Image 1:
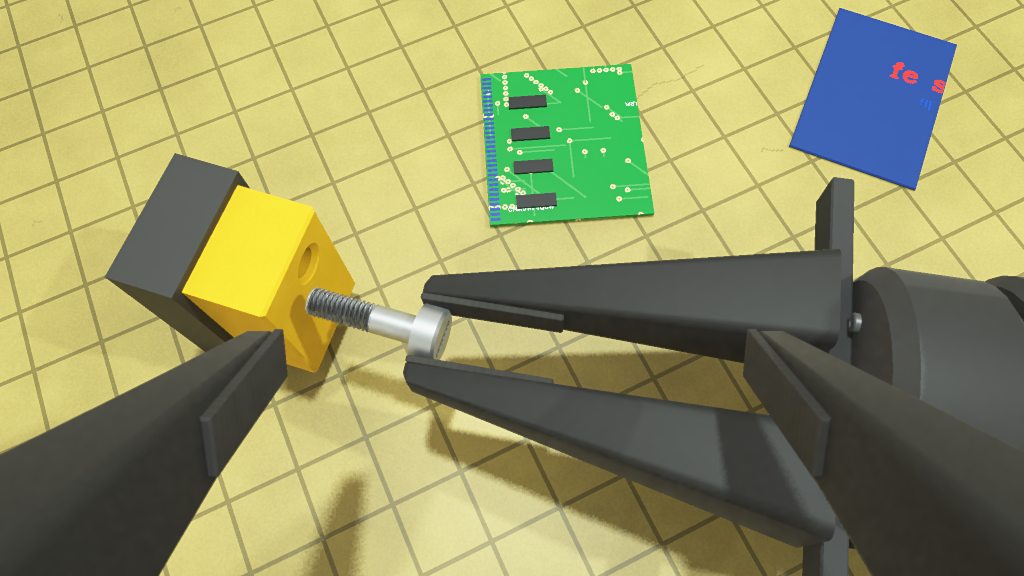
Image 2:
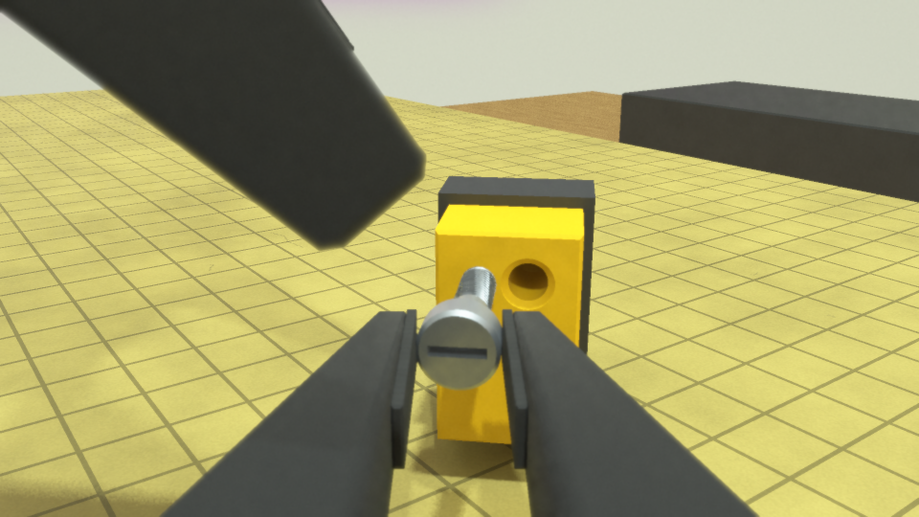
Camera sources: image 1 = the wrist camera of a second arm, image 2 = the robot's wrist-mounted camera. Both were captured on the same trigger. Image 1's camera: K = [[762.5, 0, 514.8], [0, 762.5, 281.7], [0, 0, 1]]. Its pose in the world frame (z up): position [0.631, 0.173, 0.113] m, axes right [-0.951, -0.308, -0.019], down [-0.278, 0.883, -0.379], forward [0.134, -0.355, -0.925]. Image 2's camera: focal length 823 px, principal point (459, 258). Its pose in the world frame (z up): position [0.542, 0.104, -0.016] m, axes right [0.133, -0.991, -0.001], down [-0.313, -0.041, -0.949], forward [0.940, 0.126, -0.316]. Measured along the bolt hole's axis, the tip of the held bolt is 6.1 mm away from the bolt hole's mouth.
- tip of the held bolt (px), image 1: (312, 300)
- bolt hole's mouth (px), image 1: (308, 263)
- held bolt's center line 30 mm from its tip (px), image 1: (416, 330)
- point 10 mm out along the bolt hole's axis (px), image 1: (342, 273)
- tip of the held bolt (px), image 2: (478, 283)
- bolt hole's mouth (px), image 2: (527, 284)
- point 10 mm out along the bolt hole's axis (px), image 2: (525, 300)
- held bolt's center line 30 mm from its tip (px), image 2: (462, 336)
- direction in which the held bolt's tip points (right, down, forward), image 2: [0.12, -0.29, 0.95]
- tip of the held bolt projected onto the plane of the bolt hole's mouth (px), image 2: (481, 274)
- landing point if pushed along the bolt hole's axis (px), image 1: (291, 294)
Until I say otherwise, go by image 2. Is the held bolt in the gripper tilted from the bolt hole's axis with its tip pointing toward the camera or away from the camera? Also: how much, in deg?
away, 1.4°
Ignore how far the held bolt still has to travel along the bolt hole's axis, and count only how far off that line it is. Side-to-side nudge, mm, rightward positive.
10.5 mm
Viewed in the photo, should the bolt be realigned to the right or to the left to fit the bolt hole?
Right
